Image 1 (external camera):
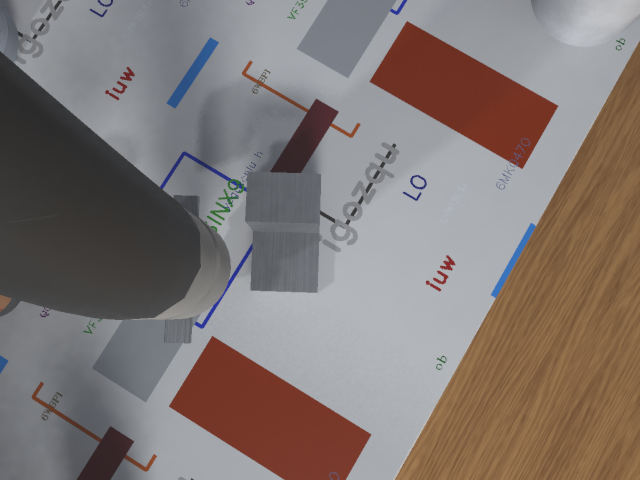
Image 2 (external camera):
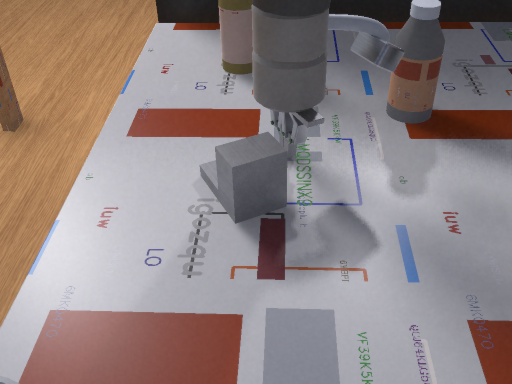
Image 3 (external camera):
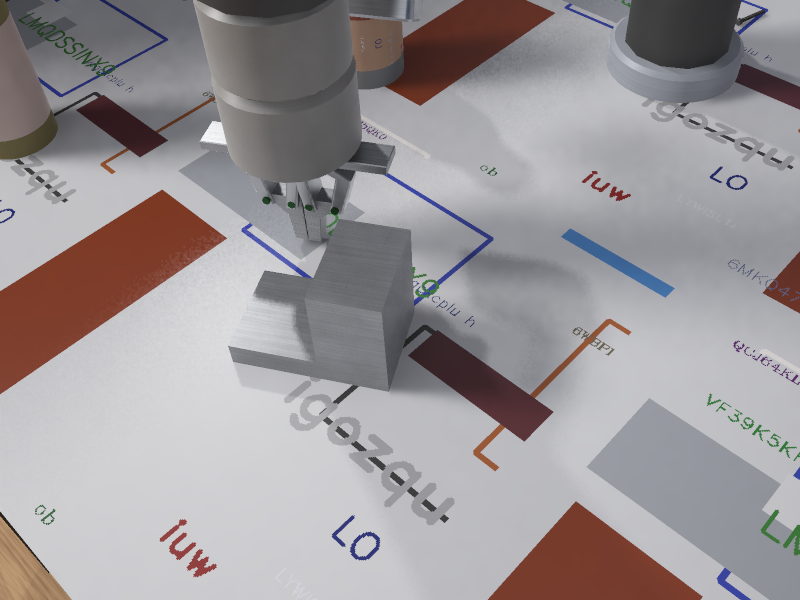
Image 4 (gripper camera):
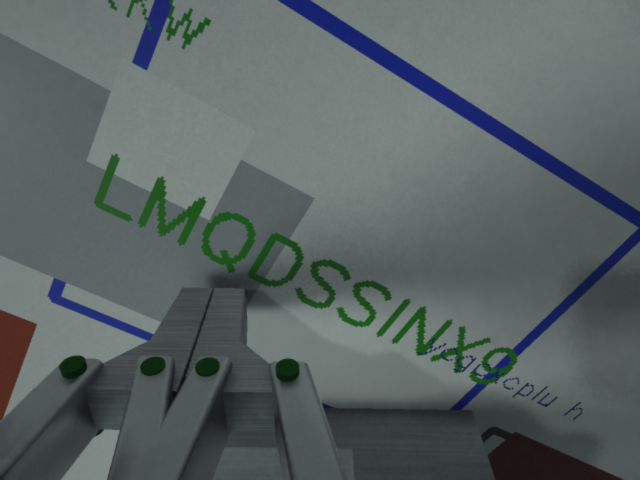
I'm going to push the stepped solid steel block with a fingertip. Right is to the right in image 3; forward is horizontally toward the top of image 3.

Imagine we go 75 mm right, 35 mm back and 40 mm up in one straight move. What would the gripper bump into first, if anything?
Nothing
